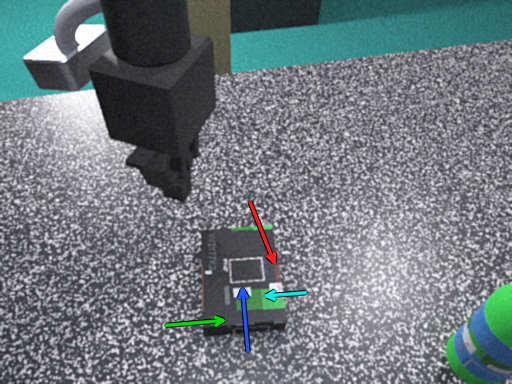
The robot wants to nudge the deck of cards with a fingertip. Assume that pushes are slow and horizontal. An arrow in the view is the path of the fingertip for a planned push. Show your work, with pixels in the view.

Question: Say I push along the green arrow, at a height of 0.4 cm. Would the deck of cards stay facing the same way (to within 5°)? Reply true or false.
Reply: Center of mass: (240, 276)
Path: (166, 325) to (223, 320)
Looking along the push, its line passes 3.4 cm right of the center of mass.
Pushing on the right turns it counterclockwise.
Answer: false
